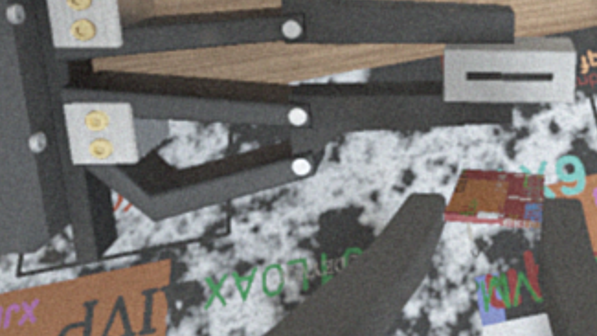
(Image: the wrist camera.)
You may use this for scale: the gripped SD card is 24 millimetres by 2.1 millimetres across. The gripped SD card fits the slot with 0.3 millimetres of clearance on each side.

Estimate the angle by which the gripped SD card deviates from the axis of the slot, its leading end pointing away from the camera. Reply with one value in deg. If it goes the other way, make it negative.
0.2
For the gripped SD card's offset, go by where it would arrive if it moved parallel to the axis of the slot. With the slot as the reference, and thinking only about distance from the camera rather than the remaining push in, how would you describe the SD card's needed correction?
Closer to the camera
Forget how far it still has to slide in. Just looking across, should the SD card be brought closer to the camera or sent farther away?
closer
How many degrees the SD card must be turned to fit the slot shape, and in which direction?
2.7° counterclockwise
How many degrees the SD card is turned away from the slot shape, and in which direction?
2.7° clockwise
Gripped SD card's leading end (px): (503, 174)
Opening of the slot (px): (509, 76)
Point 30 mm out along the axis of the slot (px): (509, 105)
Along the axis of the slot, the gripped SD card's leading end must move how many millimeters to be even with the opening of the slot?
Can't tell exactly from nearly end-on: probably 0 to 7 mm. A side view would help.
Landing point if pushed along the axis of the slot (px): (503, 172)
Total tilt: 4.4 degrees
